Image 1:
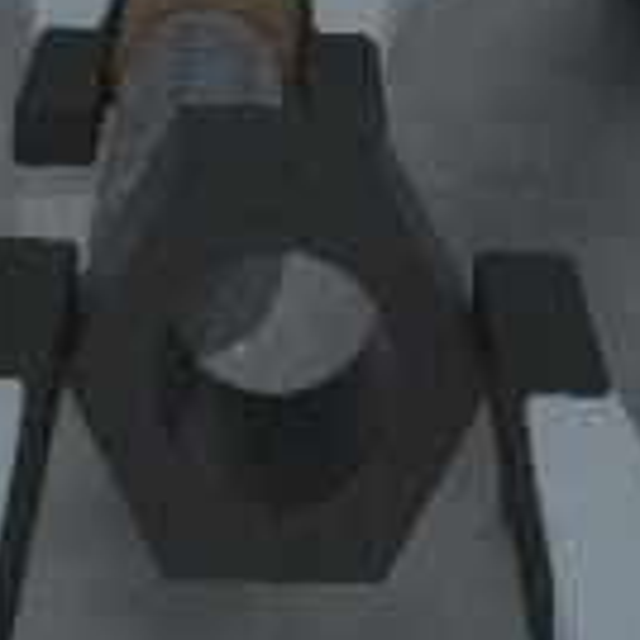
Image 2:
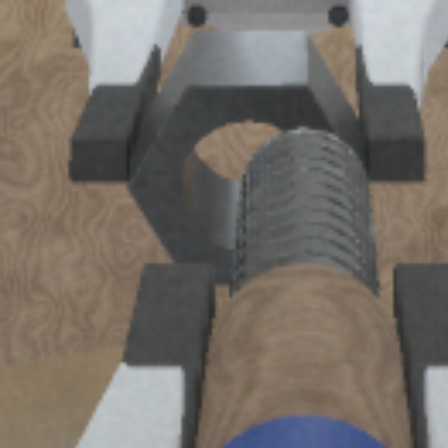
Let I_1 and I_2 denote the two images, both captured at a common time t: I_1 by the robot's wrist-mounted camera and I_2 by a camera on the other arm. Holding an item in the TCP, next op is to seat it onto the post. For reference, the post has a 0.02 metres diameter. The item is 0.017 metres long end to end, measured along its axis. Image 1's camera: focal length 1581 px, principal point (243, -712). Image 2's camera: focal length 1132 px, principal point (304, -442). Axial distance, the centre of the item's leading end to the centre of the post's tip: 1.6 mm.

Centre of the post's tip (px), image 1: (185, 262)
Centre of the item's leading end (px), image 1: (273, 278)
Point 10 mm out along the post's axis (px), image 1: (178, 326)
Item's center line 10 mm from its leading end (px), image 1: (275, 335)
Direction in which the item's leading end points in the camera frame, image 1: [0.00, 0.11, 0.99]
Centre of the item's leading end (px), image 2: (247, 187)
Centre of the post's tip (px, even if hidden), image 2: (304, 190)
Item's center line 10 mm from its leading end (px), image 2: (249, 148)
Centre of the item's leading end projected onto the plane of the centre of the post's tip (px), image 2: (247, 193)
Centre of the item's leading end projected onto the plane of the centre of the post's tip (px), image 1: (273, 268)
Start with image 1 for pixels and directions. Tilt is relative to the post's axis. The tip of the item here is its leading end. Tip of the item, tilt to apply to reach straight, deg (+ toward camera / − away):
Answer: 5°
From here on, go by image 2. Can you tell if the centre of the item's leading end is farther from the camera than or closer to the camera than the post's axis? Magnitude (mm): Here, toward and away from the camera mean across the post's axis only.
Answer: 0.8 mm farther
